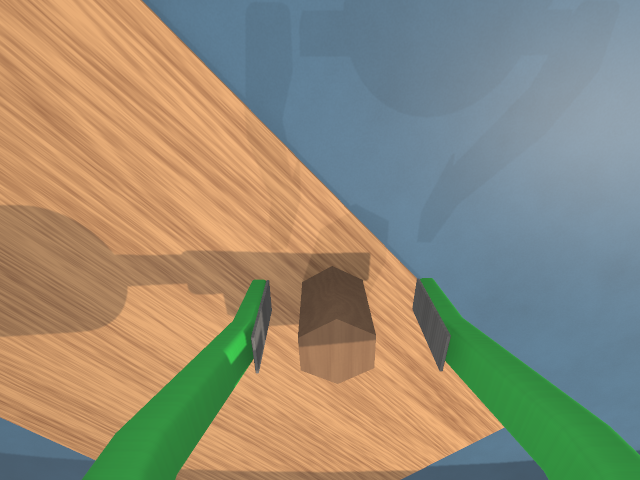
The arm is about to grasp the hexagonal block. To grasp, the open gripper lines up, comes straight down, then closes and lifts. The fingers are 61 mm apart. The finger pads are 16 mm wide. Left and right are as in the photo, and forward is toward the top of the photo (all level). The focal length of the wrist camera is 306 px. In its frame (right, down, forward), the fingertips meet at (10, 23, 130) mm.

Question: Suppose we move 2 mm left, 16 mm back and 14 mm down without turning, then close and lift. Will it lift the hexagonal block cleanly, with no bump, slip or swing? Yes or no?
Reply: Yes

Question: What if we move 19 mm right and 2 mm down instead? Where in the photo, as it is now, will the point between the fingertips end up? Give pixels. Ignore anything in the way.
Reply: (385, 291)

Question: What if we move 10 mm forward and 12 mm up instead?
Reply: (345, 290)
